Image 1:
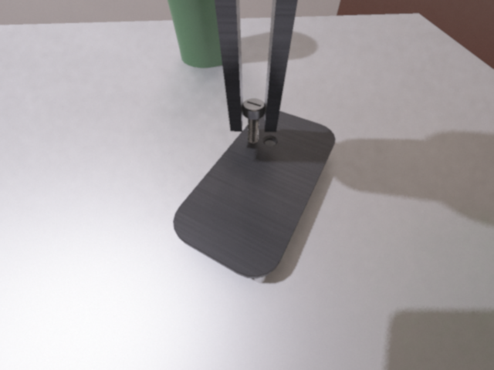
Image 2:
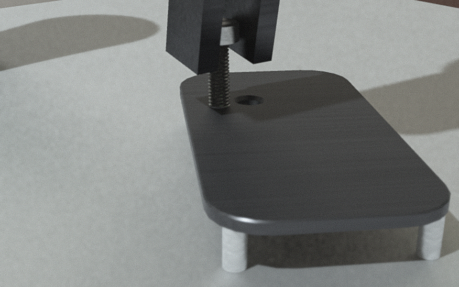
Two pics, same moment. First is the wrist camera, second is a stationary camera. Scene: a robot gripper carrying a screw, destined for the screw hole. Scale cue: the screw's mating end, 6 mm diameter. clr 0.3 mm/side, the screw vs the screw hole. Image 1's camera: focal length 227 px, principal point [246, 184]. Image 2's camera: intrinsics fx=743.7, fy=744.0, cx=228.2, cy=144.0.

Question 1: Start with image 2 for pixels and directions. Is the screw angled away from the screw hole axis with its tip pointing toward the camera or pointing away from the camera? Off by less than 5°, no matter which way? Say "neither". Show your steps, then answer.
If it were straight, the screw would be seen about 71° from end-on
It's seen about 73° from end-on
Its top leans 73 - 71 = 2° away from the camera, so its tip points toward the camera
Answer: neither
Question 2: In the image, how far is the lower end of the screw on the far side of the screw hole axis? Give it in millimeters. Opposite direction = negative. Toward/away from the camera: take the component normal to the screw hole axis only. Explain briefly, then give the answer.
Image 2: tip at [219, 105], screw hole at [249, 100]
Image 1: tip at [252, 139], screw hole at [270, 140]
Let g be the gap along the axis, d the offset away from image 2's camera, and s the offset to the right in image 2
s ≈ -8.2 mm
In image 2 it looks -1.6 mm out along the axis: 0.95 g + 0.32 d + 0.01 s = -1.6
In image 1 it looks -9.9 mm across the axis (right is positive): 0.49 d + 0.87 s = -9.9
Solving: g = 0.3 mm, d = -5.6 mm
Answer: -5.6
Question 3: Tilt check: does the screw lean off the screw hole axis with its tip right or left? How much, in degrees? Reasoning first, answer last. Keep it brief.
Tip at [219, 105]
10 mm back along its center line: [218, 69]
If it were straight, that would be at [219, 70]
The difference has a component of 0.9 px left
At about 3.73 px/mm, that's 0.9 / 3.73 = 0.2 mm
Its top leans asin(0.2 / 10) = 1° that way, so its tip points right
Answer: right, 1°
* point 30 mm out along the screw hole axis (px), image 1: [275, 93]
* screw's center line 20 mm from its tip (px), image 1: [253, 109]
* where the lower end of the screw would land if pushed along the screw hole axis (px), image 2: [219, 106]
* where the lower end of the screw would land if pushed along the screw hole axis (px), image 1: [252, 140]
